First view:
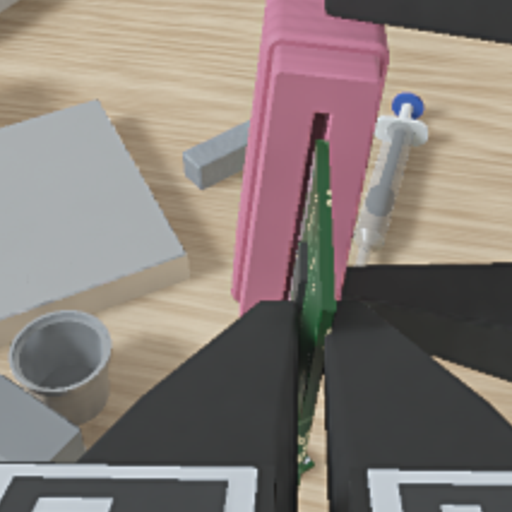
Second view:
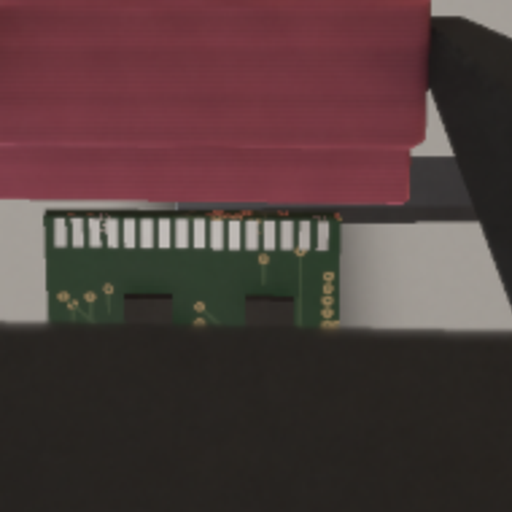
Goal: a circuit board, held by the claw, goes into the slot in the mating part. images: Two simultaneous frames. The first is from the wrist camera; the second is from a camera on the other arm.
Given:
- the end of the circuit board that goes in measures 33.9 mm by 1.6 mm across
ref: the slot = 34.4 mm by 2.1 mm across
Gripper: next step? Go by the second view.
It's lined up and straight, so guide it straight in.
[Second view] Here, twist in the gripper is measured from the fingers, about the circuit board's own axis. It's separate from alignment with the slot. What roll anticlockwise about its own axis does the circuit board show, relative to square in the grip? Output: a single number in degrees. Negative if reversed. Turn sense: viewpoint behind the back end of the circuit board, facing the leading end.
-8.6
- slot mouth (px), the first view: (304, 216)
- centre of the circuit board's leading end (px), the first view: (304, 240)
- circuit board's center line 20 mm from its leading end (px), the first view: (305, 343)
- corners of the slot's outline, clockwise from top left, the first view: (314, 114), (329, 115), (295, 307), (281, 305)
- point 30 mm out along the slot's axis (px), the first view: (305, 370)
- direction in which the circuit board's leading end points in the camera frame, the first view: [0.07, -0.54, 0.84]
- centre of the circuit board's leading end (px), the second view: (190, 212)
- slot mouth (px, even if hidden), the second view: (190, 169)
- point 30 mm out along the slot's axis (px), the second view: (192, 397)
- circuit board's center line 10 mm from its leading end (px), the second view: (191, 290)
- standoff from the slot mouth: 5.5 mm
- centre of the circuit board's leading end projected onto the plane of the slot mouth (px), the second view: (190, 169)
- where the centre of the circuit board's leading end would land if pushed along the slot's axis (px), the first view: (304, 216)
